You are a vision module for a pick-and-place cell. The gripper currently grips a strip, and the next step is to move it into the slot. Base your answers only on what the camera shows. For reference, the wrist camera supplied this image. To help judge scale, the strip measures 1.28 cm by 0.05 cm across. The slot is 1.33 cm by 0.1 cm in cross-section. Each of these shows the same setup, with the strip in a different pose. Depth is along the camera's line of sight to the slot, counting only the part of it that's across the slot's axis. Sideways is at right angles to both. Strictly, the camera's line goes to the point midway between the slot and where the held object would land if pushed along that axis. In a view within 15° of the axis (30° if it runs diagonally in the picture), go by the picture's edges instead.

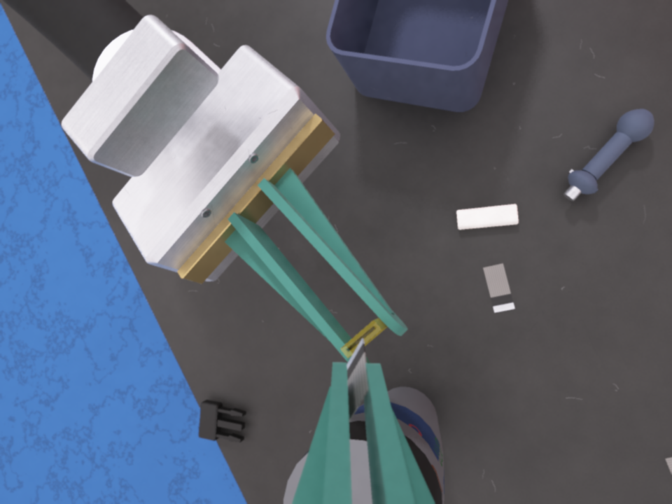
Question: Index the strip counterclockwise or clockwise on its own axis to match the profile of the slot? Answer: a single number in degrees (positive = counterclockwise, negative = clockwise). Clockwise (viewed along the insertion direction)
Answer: -18.9
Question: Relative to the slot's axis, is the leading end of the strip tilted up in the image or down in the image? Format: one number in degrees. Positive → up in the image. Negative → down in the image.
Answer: 15.0
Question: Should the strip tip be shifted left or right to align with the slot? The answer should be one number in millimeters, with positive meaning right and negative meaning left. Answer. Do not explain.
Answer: -4
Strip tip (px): (353, 355)
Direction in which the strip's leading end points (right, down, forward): [0.01, -0.20, 0.98]

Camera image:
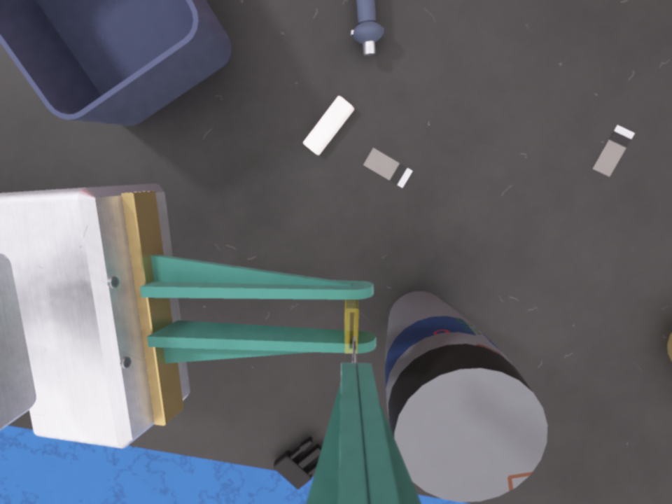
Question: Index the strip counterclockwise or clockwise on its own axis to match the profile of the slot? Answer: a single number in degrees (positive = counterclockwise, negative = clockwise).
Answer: 0.0
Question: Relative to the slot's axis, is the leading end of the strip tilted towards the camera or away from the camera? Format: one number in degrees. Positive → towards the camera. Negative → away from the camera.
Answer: 0.0
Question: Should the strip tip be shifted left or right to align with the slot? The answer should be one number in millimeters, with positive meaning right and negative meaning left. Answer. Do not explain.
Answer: 0
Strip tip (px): (353, 355)
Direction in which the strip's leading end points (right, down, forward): [0.01, -0.20, 0.98]

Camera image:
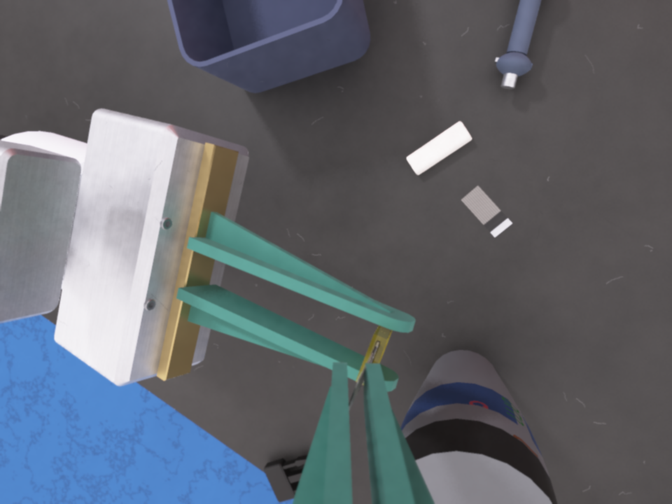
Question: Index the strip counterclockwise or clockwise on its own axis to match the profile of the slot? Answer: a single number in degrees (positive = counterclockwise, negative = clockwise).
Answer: 0.0
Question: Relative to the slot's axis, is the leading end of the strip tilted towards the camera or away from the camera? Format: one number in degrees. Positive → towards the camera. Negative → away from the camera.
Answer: -0.1
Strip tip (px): (371, 360)
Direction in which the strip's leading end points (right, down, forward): [0.25, -0.11, 0.96]

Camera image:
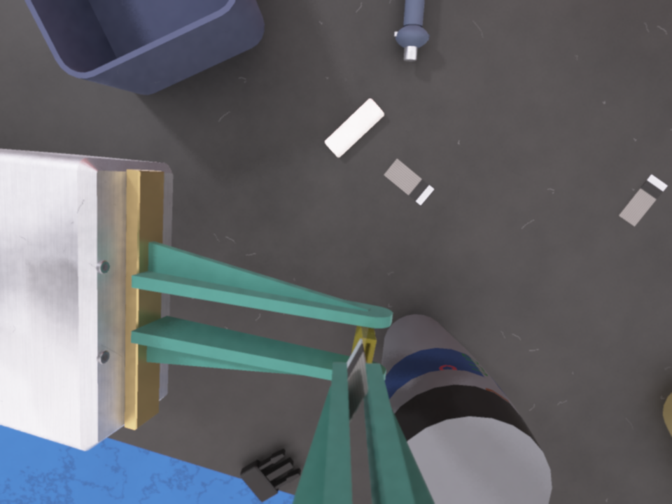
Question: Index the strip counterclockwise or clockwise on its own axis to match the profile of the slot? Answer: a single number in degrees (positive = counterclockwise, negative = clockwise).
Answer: 17.2
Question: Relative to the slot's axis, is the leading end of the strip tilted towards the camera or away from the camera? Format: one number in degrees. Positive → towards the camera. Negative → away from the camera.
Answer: -0.4
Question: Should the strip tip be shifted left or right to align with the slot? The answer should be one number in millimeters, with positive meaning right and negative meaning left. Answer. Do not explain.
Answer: 4
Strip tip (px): (351, 356)
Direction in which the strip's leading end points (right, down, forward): [-0.01, -0.19, 0.98]

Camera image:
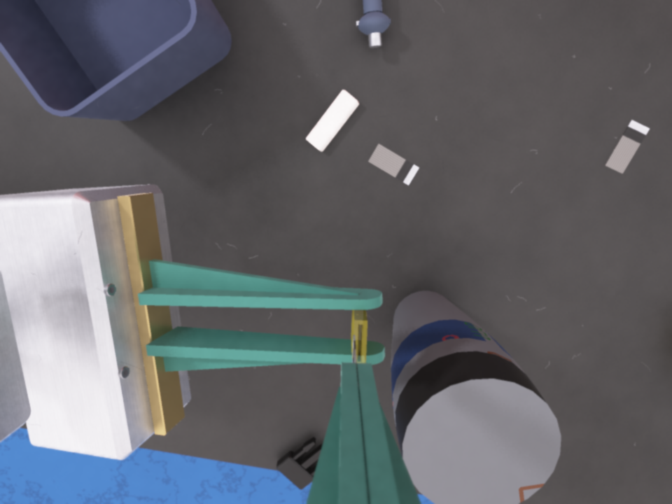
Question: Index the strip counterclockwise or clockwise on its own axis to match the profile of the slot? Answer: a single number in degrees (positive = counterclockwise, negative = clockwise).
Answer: 0.0
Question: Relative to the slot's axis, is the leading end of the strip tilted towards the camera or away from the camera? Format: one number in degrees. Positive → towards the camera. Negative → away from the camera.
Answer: 0.0
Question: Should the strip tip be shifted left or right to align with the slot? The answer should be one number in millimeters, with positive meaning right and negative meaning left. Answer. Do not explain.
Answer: 2
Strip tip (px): (353, 354)
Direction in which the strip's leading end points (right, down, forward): [0.01, -0.22, 0.97]

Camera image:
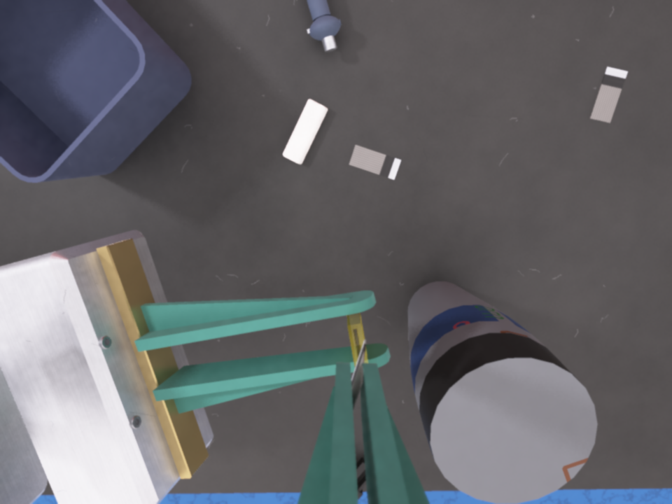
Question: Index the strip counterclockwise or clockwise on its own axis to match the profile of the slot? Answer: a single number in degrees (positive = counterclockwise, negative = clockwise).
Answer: 26.8
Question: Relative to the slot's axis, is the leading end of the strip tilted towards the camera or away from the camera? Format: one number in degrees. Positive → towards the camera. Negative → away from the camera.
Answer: -3.4
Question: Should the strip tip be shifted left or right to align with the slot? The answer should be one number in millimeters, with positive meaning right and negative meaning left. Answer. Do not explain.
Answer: 0
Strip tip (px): (359, 358)
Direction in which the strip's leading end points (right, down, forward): [0.09, -0.15, 0.98]

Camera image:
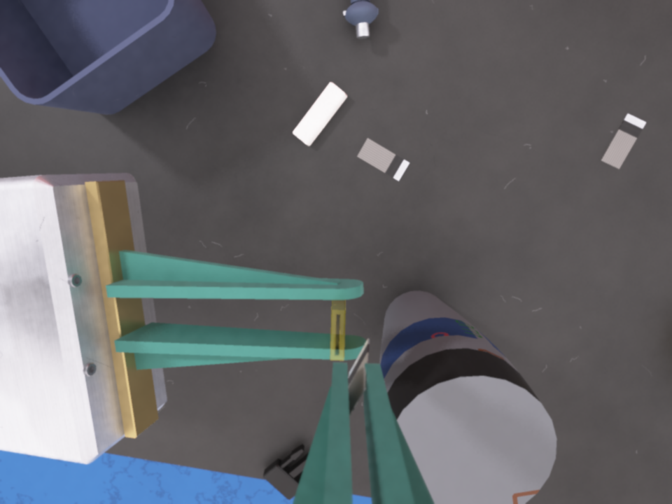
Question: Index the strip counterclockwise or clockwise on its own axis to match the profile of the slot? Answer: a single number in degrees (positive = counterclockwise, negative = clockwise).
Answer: 24.9
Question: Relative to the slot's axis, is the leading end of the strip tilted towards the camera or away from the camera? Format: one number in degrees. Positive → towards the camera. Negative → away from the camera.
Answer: -0.3
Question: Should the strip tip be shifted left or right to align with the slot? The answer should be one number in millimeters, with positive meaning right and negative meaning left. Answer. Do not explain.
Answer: -6
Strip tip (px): (359, 355)
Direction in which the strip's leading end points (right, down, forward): [0.10, -0.20, 0.98]

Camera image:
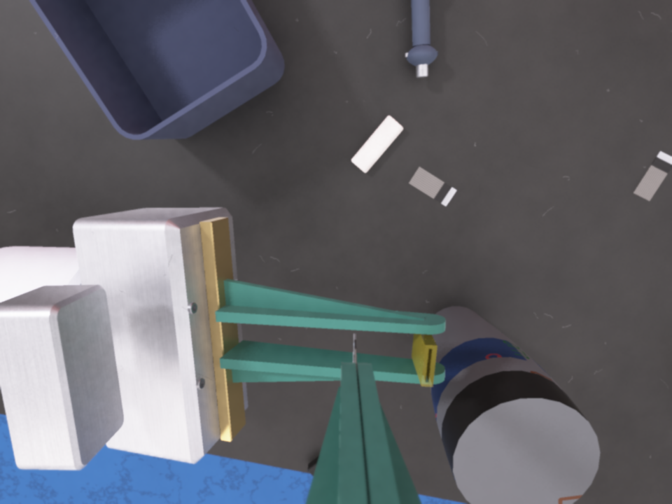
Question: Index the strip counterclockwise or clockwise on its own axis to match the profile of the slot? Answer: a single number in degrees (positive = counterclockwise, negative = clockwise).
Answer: -1.5
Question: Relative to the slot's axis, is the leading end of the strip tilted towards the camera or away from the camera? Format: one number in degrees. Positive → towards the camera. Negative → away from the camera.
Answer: 1.9
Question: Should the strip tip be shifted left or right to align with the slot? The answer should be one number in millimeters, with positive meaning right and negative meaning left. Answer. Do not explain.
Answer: 23
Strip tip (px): (354, 352)
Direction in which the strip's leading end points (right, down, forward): [0.02, -0.26, 0.97]
